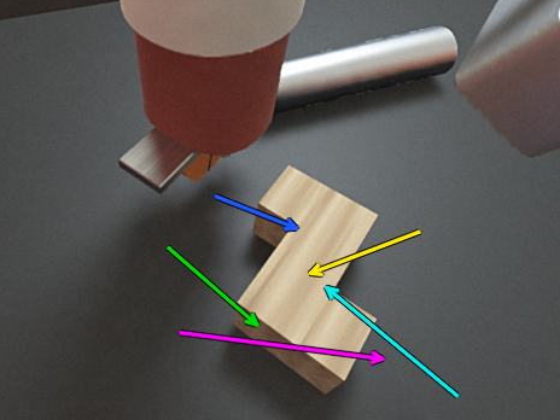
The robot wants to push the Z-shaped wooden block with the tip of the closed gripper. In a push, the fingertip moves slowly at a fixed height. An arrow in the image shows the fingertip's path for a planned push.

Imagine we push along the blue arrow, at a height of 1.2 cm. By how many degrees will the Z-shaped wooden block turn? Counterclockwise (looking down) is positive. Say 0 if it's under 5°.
-16

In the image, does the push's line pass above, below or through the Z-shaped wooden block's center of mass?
Above it

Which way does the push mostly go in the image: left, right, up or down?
right

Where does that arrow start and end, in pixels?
From (216, 196) to (296, 228)
